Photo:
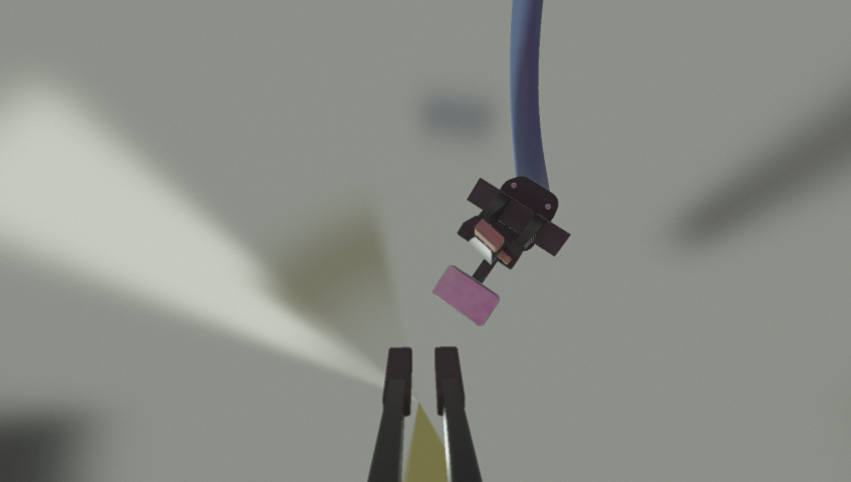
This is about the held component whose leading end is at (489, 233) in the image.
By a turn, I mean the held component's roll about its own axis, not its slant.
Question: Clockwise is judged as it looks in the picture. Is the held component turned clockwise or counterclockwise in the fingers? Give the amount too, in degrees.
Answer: 9° clockwise
